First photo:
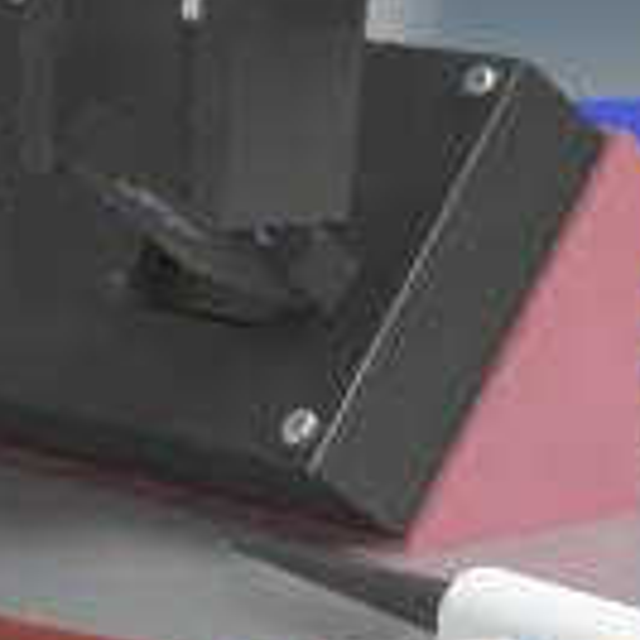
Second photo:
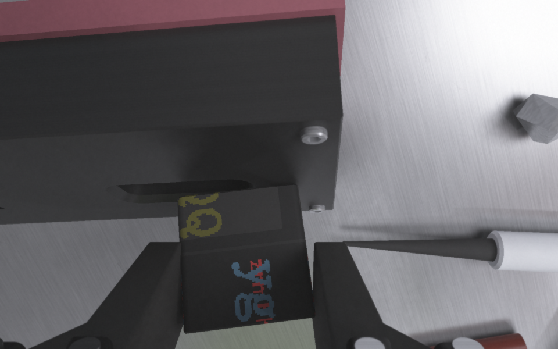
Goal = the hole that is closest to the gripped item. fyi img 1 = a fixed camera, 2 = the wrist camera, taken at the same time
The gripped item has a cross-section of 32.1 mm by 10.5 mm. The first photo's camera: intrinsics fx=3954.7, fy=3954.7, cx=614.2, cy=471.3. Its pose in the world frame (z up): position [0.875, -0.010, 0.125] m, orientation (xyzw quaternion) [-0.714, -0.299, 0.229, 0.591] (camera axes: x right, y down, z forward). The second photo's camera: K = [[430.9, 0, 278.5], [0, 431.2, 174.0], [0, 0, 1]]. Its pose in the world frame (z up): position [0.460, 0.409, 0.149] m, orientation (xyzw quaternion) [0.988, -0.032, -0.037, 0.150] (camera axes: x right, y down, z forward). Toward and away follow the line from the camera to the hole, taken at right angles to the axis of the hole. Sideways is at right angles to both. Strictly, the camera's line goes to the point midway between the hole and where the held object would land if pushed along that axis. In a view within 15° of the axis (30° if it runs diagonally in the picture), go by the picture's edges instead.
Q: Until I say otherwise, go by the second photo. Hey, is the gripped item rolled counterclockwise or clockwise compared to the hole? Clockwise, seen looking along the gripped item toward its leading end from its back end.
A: clockwise
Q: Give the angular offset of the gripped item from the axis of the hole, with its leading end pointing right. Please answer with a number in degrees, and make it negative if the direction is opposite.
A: -6
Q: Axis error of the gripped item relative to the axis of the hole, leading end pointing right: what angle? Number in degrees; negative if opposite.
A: -6
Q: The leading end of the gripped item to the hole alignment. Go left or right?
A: left
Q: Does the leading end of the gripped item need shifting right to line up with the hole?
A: no
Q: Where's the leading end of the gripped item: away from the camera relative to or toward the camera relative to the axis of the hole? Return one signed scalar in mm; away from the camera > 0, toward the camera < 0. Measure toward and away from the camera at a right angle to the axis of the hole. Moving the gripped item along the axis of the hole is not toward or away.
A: -4.7
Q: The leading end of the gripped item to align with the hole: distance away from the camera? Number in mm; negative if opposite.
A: 4.7
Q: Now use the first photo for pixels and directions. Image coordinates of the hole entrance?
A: (208, 262)
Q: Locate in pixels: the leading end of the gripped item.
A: (273, 265)
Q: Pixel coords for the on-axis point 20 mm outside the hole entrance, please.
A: (123, 192)
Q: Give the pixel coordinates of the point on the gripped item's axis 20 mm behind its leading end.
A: (196, 197)
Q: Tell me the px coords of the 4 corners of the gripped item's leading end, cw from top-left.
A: (220, 211), (361, 264), (328, 320), (187, 265)
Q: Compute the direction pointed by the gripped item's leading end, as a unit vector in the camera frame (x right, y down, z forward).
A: [0.49, 0.44, 0.75]
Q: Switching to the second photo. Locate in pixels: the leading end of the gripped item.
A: (239, 194)
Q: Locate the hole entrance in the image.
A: (183, 192)
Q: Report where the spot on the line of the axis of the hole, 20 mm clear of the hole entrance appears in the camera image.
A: (179, 265)
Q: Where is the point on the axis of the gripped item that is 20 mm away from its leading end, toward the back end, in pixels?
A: (246, 268)
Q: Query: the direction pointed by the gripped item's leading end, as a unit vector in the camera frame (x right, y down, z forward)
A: [-0.12, -0.94, 0.31]
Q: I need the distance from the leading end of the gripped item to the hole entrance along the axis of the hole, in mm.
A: 1.7
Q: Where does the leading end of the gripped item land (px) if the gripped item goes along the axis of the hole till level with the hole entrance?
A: (239, 188)
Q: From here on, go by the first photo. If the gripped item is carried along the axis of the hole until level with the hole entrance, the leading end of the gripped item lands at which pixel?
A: (280, 270)
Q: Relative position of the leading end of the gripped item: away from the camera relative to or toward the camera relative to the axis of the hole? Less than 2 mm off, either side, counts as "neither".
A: toward
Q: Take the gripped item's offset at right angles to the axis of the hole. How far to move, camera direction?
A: 14.8 mm away from the camera.
